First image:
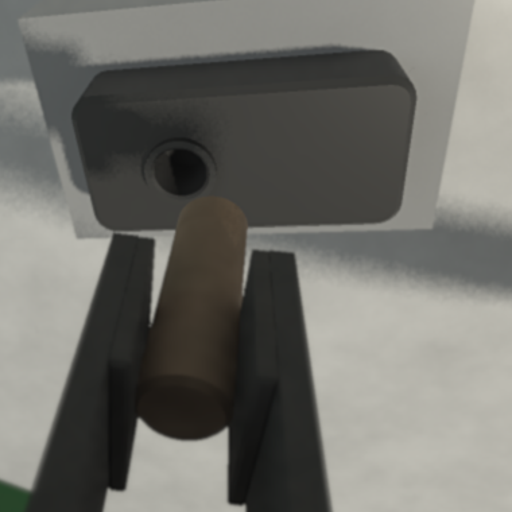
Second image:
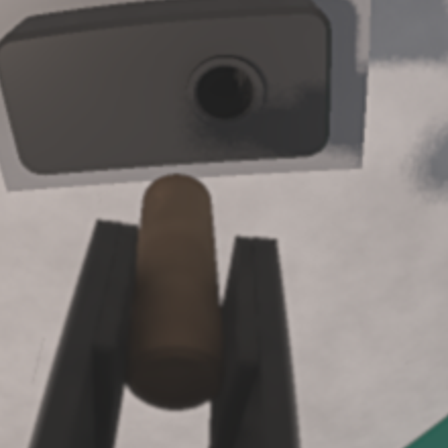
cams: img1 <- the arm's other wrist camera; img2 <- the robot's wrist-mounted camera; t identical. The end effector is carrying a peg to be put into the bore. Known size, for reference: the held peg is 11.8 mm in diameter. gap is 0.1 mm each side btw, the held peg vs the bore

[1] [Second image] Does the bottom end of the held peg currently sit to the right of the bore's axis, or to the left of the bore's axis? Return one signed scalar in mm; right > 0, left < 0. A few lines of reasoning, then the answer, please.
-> Leading end at (176, 201), bore at (225, 94)
Gap along the axis ≈ 30.2 mm
Pushed straight in, it lands at (181, 125)
Its miss has a component of 44.0 px left
Scale that way ≈ 4.71 px/mm
Offset = 44.0 / 4.71 = 9.3 mm
Final answer: -9.3
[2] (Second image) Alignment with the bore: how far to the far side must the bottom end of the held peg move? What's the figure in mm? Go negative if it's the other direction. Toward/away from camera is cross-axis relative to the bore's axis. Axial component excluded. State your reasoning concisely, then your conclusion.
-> The second image: leading end at (176, 201), bore at (225, 94)
The first image: leading end at (213, 223), bore at (180, 174)
Let g be the gap along the axis, d the offset away from the second image's camera, and s the offset to the right in the second image
s ≈ -9.4 mm
In the second image it looks 17.0 mm out along the axis: 0.37 g + 0.92 d + 0.1 s = 17.0
In the first image it looks 6.8 mm out along the axis: 0.49 g - 0.84 d + 0.21 s = 6.8
Solving: g = 30.4 mm, d = 7.3 mm
Final answer: -7.3
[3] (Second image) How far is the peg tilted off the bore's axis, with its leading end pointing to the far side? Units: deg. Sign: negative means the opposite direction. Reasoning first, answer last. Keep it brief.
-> If it were straight, the peg would be seen about 33° from end-on
It's seen about 32° from end-on
Its back end leans 33 - 32 = 1° to the near side, so its leading end points to the far side
Final answer: 1
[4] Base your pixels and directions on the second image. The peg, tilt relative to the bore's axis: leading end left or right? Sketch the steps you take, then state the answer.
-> Leading end at (176, 201)
30 mm back along its center line: (175, 329)
If it were straight, that would be at (168, 330)
The difference has a component of 7.8 px right
At about 7.93 px/mm, that's 7.8 / 7.93 = 1.0 mm
Its back end leans asin(1.0 / 30) = 2° that way, so its leading end points left
Final answer: Left
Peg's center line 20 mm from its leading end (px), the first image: (199, 302)
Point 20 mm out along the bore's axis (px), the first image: (168, 224)
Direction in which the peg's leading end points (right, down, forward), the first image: [0.14, -0.59, 0.80]
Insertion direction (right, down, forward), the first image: [0.11, -0.59, 0.80]
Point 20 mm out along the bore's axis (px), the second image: (230, 135)
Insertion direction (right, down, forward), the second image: [0.06, -0.58, 0.81]
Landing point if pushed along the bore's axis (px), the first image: (221, 144)
